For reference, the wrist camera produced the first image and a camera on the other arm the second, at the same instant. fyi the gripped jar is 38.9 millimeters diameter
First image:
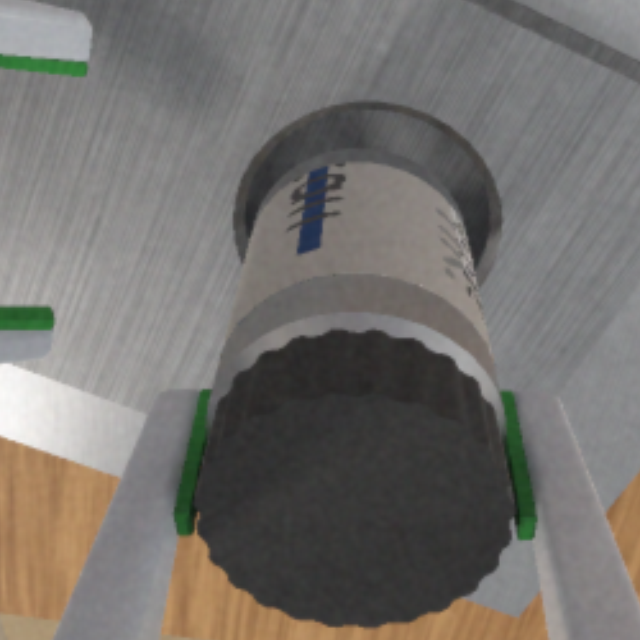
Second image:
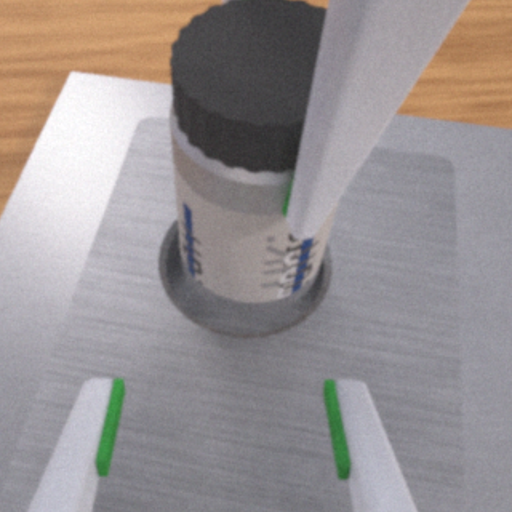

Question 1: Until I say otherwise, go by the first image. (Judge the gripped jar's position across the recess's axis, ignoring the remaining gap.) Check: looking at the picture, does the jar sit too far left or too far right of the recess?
Too far left
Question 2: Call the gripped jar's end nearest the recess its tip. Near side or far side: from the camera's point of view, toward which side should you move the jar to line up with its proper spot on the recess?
Near side
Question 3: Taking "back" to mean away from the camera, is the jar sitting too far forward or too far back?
too far back
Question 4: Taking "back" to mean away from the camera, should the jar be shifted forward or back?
forward
